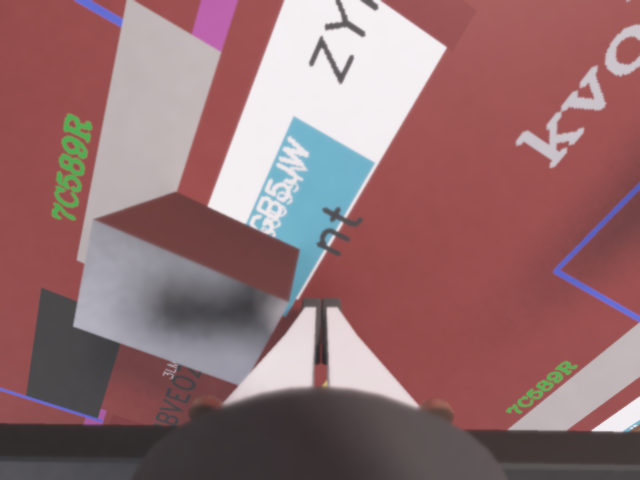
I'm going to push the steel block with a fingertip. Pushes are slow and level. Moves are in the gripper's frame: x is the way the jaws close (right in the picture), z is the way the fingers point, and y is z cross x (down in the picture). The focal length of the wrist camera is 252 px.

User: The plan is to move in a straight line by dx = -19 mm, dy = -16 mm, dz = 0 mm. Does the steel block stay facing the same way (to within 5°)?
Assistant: No.

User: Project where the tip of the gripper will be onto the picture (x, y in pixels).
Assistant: (264, 267)

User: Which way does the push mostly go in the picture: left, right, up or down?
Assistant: left

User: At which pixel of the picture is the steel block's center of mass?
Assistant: (206, 281)
